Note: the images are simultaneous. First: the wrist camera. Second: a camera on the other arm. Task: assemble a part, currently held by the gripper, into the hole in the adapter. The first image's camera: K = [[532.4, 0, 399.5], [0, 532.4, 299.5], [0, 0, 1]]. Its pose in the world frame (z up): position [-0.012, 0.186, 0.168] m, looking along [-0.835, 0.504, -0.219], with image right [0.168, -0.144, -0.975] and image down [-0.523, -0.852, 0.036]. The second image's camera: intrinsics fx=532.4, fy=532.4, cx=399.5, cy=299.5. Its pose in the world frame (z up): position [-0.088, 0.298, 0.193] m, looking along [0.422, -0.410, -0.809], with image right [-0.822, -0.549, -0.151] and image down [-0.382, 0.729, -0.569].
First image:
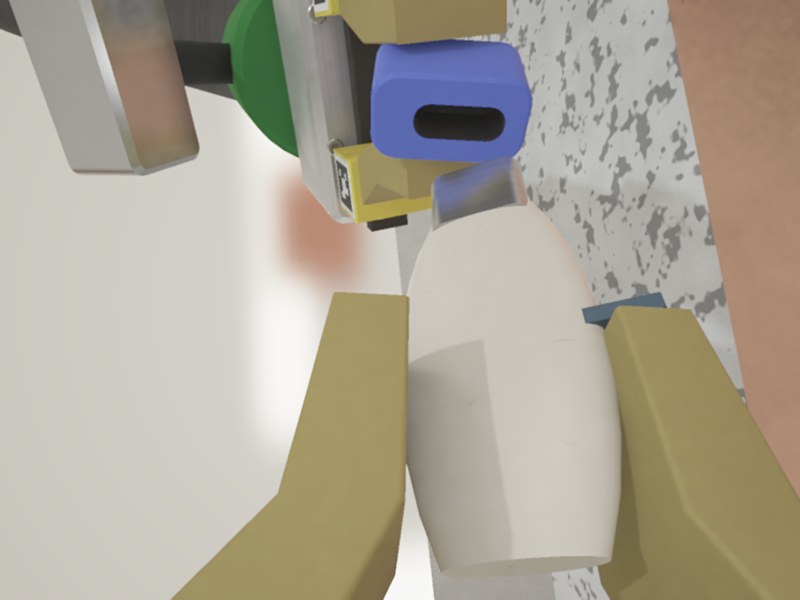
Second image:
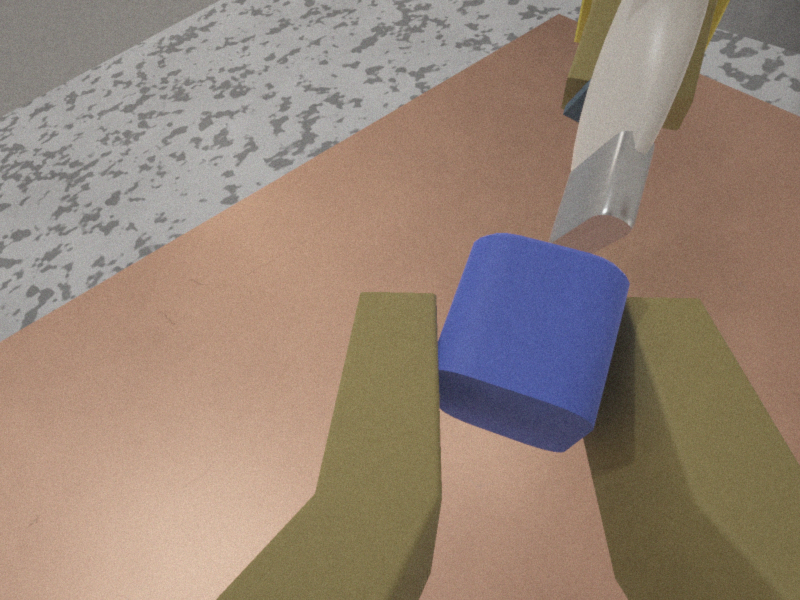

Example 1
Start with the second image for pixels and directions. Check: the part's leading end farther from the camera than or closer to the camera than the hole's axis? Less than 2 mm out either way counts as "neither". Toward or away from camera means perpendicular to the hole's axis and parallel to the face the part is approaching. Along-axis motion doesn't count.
farther
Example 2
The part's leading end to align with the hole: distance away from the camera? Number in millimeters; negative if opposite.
-2.8
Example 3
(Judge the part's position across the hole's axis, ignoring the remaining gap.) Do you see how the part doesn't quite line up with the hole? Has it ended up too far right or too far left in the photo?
It's ended up too far right.
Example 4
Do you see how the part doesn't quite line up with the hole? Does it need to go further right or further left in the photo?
It needs to go further left.
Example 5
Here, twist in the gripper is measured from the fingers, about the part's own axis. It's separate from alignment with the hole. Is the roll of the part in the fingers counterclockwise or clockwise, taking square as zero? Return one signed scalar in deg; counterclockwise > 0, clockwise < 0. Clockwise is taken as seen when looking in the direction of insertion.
24
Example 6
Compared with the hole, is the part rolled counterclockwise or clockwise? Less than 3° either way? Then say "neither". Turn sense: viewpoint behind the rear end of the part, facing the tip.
counterclockwise
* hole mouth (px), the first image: (459, 123)
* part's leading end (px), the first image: (475, 178)
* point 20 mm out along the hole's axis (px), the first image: (465, 188)
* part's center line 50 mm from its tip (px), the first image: (507, 444)
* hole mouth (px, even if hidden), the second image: (539, 300)
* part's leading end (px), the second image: (586, 239)
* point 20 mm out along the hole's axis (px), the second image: (578, 174)
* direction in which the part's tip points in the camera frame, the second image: [-0.35, 0.88, -0.31]
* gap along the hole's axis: 11.8 mm
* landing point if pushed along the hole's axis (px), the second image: (564, 316)
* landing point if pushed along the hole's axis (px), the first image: (471, 141)
